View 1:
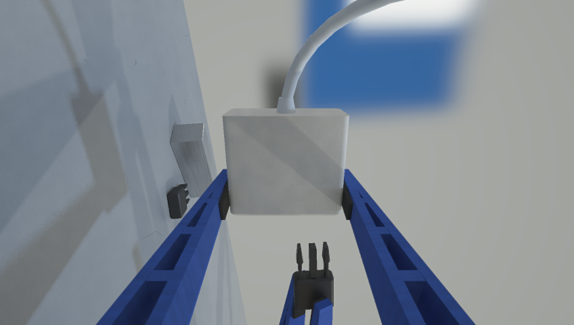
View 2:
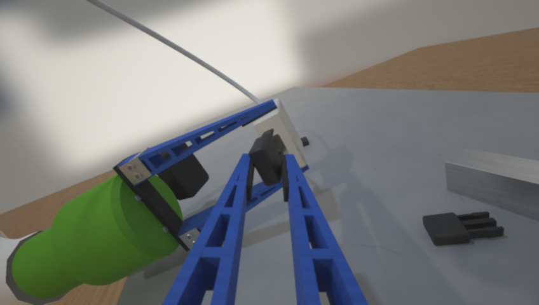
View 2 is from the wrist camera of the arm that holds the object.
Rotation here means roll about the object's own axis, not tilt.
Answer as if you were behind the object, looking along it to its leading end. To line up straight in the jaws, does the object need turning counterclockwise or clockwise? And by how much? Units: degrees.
clockwise, 27.1°
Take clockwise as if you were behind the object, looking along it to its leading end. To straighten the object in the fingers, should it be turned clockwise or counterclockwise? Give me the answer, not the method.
clockwise
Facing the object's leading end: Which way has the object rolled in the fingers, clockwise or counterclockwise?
clockwise
